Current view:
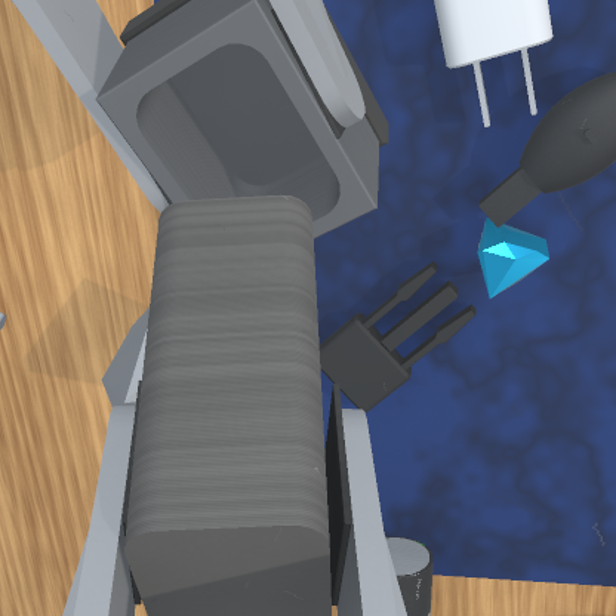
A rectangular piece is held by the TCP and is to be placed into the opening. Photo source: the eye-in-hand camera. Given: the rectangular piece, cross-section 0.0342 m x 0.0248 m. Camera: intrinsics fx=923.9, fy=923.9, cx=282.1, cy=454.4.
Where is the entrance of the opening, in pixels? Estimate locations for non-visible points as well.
[240, 156]

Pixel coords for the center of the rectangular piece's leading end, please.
[242, 280]

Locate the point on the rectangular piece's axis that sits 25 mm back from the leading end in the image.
[240, 389]

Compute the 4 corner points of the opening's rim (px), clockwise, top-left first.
[122, 107], [248, 29], [352, 202], [233, 261]

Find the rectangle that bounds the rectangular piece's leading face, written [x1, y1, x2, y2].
[153, 193, 317, 352]

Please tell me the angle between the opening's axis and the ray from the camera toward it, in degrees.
27

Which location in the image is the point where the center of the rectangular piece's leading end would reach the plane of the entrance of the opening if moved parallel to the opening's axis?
[262, 188]

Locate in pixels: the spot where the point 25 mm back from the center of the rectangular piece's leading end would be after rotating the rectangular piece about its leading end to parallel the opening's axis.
[222, 371]

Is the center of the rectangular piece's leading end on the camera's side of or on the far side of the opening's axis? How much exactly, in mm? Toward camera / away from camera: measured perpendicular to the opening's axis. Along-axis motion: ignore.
5 mm to the far side

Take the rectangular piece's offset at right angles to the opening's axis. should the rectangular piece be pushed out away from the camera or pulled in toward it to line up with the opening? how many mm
pulled in toward the camera, 5 mm

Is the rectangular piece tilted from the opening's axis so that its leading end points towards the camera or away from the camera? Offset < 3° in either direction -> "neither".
towards

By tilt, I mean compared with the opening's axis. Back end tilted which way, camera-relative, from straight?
Away from the camera.

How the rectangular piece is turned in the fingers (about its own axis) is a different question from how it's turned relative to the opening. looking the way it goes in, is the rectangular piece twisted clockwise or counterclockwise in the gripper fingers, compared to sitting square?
counterclockwise

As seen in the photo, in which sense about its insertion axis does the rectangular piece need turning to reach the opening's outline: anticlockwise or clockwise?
anticlockwise

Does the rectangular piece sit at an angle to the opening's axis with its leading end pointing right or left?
left

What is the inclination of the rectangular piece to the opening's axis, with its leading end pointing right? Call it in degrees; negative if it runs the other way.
-8

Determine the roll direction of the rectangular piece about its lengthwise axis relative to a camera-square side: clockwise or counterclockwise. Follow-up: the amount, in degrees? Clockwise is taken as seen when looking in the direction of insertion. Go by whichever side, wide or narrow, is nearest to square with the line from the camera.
6° counterclockwise

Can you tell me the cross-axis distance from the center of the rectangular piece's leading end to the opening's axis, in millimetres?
8
